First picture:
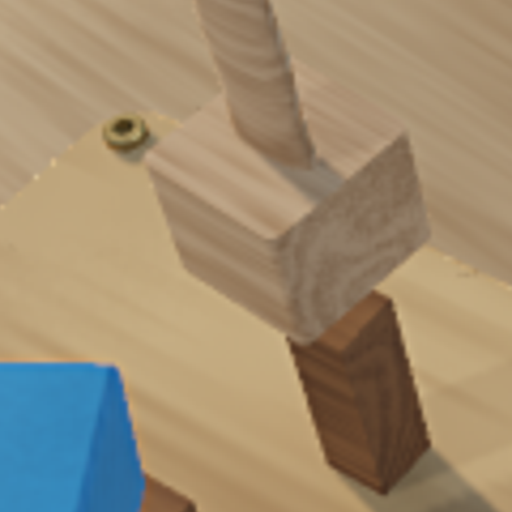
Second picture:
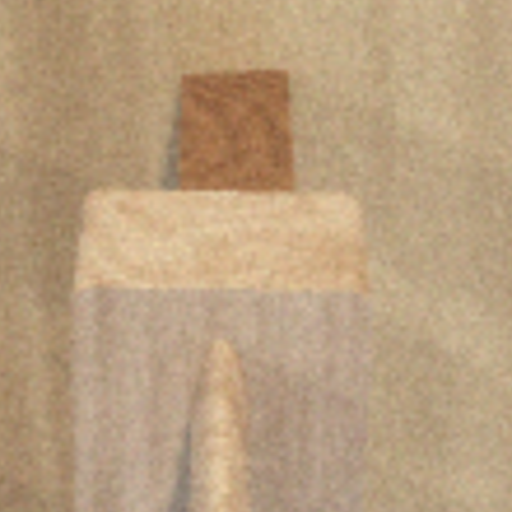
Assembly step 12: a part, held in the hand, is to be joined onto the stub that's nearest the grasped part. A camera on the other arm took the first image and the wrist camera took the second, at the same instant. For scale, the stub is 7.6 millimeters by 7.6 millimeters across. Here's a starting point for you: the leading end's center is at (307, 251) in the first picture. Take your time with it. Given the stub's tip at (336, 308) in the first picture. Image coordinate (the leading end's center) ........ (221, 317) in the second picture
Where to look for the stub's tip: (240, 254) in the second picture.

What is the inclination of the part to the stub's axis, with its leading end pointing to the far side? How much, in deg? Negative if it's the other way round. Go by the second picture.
0

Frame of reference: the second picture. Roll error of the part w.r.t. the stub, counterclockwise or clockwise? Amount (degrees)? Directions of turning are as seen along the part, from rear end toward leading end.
5° clockwise

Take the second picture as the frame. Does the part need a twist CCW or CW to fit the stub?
It needs a 5° twist CCW.
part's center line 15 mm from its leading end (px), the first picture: (272, 134)
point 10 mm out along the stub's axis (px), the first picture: (314, 236)
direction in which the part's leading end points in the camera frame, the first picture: [0.07, 0.64, 0.77]
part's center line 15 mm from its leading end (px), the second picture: (220, 431)
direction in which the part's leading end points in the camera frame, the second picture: [-0.02, -0.53, 0.85]
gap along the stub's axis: 9.3 mm
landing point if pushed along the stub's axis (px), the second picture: (221, 255)
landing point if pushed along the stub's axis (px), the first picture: (327, 317)

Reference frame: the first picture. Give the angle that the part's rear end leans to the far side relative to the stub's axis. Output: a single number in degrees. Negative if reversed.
0

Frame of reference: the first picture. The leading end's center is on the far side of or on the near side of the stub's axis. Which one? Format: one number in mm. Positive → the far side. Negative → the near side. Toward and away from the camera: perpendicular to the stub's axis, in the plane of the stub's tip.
-0.8

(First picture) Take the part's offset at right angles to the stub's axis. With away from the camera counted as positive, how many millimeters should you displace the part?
0.8 mm
